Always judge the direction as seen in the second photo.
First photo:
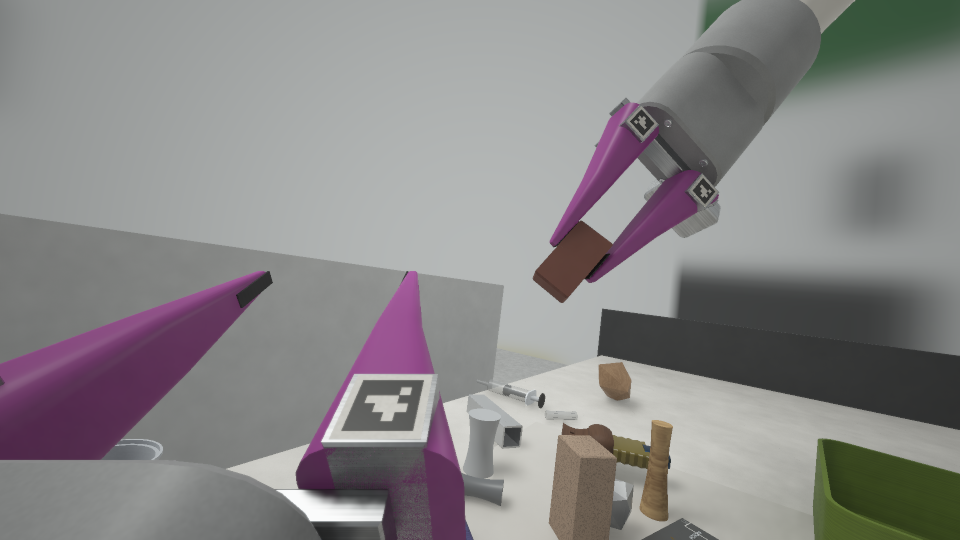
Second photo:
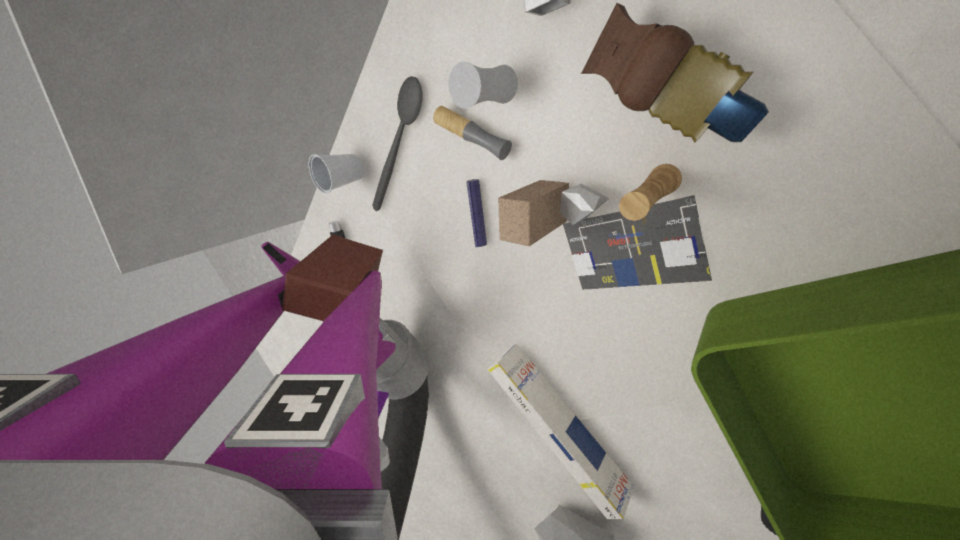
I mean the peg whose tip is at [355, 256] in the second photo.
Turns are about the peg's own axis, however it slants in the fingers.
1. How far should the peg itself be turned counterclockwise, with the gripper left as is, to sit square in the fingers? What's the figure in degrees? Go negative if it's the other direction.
19

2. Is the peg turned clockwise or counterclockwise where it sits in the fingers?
clockwise

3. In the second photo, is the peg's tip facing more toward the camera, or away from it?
away
